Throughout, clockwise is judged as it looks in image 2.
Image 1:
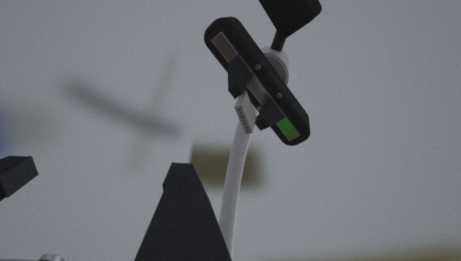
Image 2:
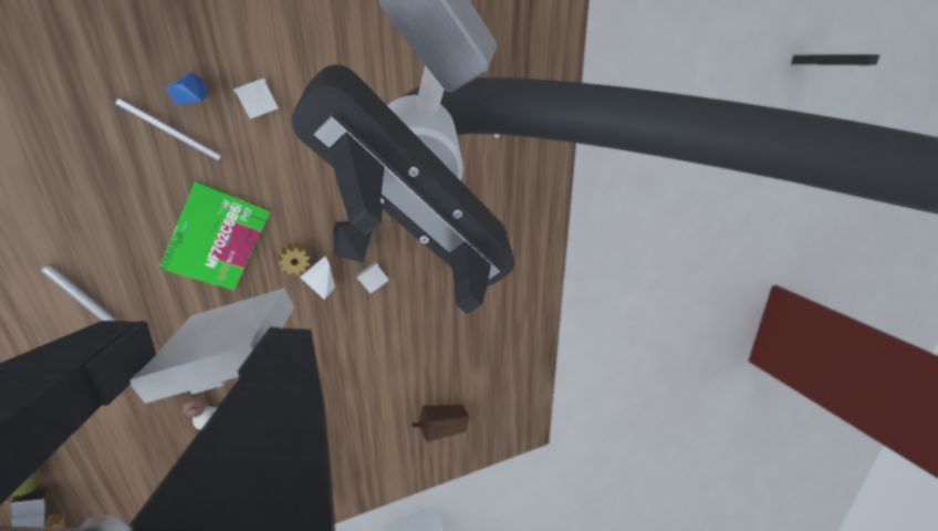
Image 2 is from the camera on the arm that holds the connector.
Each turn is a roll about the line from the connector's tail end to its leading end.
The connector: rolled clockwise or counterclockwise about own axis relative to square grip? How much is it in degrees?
Counterclockwise, 19°
